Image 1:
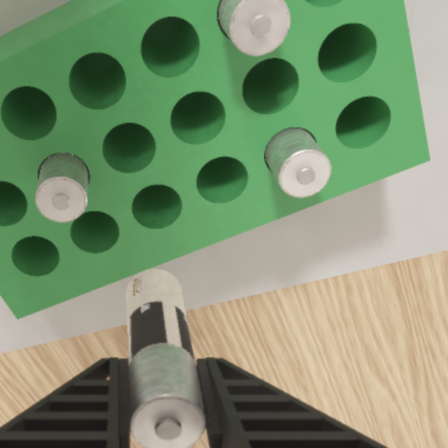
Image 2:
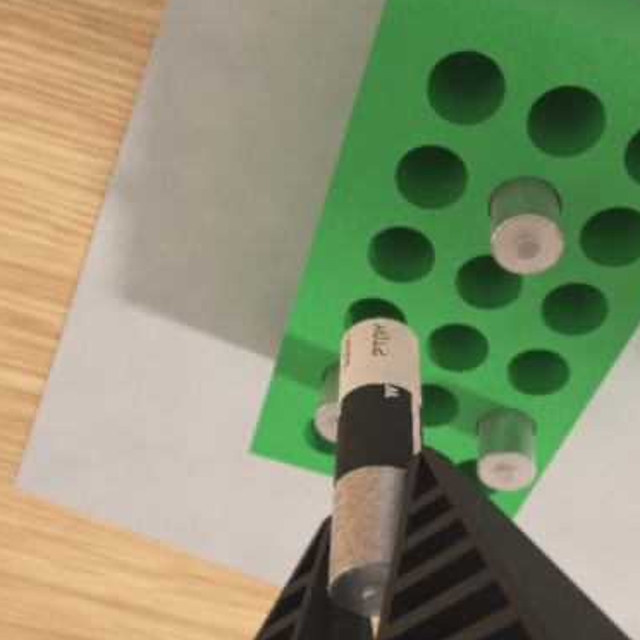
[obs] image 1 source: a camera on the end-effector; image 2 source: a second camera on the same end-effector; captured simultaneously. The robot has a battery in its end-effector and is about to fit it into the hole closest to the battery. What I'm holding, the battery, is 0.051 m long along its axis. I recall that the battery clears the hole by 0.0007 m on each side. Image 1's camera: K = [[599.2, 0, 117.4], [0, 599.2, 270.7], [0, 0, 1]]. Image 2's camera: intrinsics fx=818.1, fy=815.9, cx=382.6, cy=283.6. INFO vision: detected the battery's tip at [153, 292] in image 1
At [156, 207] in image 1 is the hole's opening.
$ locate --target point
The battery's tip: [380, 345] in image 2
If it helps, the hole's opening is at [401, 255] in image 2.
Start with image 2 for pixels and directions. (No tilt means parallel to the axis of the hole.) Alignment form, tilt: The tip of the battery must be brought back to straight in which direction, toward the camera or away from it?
The tip must be brought back 2.6° away from the camera.
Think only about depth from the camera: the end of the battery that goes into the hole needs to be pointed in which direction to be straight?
Away from the camera
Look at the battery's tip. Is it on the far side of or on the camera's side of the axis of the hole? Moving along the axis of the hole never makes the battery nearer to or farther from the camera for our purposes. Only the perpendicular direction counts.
camera's side
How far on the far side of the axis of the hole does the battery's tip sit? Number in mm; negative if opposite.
-5.4
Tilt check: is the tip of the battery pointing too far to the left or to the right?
left
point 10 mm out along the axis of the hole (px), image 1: [159, 223]
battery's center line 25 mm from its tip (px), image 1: [159, 348]
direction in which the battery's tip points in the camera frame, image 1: [0.00, -0.46, 0.89]
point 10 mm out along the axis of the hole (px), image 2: [397, 280]
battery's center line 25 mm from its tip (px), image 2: [379, 451]
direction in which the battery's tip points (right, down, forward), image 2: [0.00, -0.63, 0.77]
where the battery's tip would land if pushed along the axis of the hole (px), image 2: [399, 235]
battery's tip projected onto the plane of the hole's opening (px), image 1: [144, 218]
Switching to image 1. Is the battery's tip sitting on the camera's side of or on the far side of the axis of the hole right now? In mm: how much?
3.4 mm to the far side
